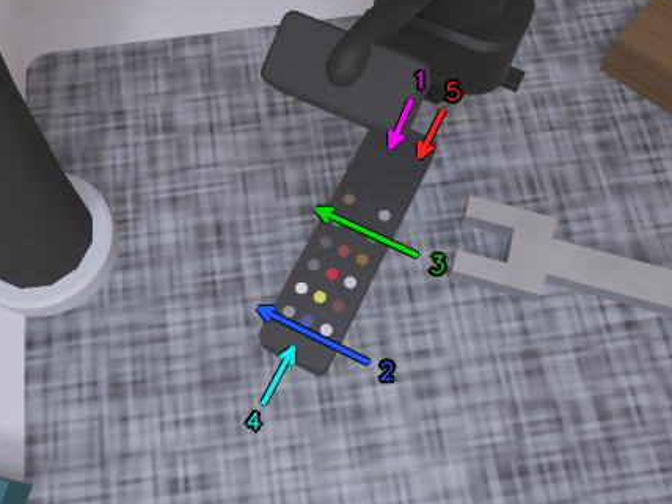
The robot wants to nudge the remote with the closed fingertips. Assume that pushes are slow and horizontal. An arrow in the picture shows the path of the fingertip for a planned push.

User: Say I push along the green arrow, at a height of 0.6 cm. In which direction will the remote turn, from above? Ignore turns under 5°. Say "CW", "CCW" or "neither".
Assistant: CCW
